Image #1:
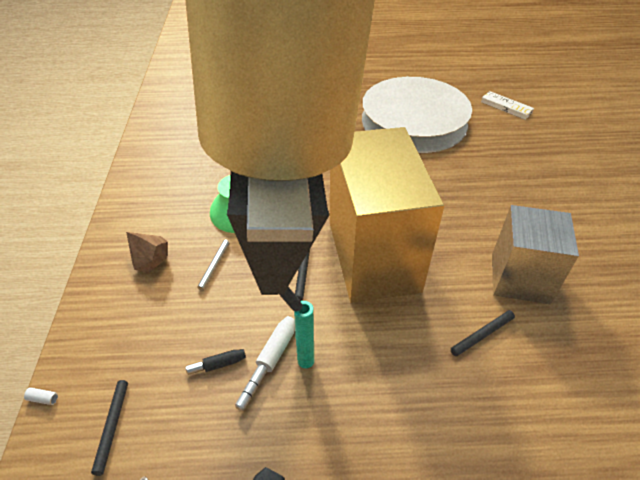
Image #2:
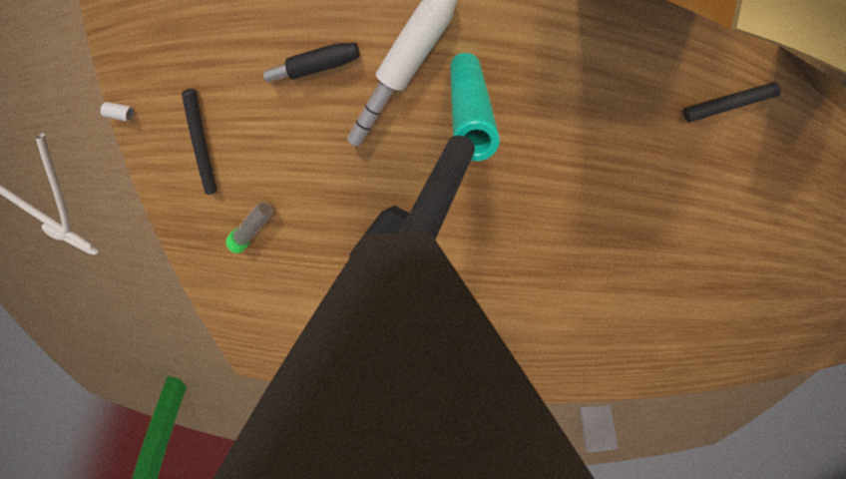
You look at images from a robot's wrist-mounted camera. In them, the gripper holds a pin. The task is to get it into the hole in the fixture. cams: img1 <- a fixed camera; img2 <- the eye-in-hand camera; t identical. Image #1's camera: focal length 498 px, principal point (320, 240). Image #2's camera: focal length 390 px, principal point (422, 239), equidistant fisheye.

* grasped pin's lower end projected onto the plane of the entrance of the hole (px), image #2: (461, 140)
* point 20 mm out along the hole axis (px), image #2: (483, 193)
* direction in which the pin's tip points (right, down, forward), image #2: [0.35, -0.74, 0.57]
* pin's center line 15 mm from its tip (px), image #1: (287, 295)
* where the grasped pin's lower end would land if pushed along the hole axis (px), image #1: (297, 308)
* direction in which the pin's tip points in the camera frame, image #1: [0.29, 0.50, 0.81]
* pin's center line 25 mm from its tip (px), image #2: (423, 223)
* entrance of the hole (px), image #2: (476, 142)
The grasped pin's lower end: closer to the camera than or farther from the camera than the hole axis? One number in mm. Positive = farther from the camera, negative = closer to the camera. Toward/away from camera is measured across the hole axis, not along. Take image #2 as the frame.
-0.8
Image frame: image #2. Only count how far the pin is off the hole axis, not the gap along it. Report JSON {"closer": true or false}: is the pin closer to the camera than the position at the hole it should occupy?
{"closer": true}
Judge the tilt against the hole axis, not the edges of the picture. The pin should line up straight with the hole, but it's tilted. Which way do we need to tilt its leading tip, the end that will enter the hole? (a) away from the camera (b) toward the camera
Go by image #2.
a
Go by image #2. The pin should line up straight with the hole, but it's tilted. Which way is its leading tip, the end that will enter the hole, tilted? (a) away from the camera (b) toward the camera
b
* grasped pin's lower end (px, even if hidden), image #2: (461, 145)
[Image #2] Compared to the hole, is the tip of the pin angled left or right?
Right.
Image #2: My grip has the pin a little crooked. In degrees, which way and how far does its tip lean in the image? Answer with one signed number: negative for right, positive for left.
-19°
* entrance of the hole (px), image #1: (303, 308)
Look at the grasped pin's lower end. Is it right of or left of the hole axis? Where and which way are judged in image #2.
left
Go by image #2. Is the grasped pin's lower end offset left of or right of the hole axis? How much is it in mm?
left, 3.5 mm
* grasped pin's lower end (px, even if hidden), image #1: (297, 306)
